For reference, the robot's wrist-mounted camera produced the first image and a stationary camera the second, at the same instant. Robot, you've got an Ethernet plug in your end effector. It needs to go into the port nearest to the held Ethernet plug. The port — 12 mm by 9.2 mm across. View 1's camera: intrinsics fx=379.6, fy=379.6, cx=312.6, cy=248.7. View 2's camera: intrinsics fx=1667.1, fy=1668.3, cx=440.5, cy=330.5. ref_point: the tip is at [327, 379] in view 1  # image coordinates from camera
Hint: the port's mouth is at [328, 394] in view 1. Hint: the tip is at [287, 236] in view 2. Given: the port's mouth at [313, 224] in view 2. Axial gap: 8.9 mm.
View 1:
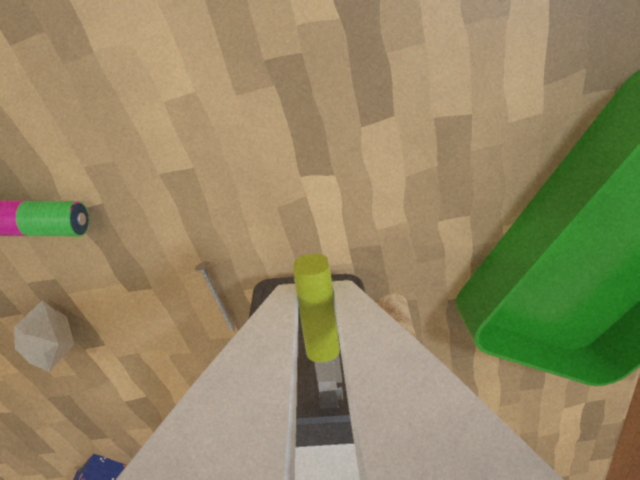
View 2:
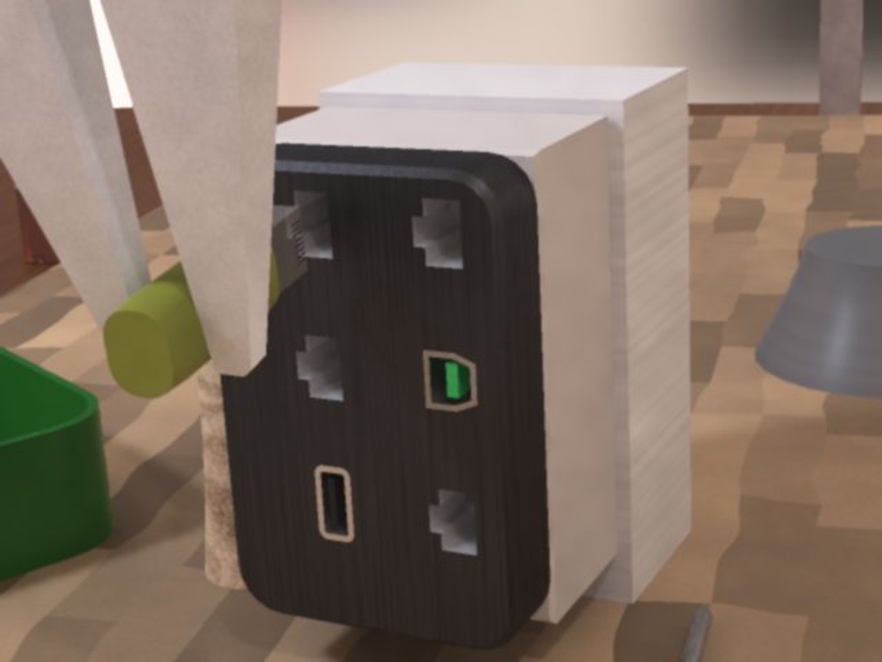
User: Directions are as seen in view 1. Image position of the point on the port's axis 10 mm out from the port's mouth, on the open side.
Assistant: [327, 377]

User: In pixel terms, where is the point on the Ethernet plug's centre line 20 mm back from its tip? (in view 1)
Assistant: [321, 337]

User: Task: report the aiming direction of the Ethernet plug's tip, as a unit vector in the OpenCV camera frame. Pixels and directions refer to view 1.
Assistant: [0.12, 0.89, 0.44]

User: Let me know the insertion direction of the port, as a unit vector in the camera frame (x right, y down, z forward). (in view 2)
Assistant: [0.44, -0.29, 0.85]

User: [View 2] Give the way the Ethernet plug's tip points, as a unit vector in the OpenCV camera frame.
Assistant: [0.37, -0.40, 0.84]

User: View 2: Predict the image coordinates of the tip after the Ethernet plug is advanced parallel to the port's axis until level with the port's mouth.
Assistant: [313, 224]

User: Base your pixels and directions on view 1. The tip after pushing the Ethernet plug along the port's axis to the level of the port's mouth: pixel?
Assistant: [328, 394]

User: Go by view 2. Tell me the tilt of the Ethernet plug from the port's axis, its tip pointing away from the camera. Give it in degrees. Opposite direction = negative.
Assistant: 1

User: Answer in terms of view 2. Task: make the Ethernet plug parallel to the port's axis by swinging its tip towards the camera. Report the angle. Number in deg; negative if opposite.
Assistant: 1

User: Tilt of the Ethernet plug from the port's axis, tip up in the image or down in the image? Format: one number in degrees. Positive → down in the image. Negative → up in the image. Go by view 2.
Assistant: -7
